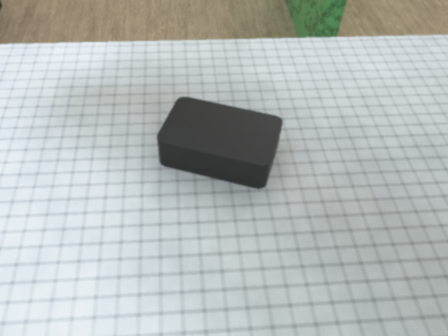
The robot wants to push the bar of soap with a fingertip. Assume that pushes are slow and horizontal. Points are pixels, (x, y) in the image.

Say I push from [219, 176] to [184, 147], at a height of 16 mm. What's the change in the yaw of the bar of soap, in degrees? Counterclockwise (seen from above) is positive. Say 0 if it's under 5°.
-17
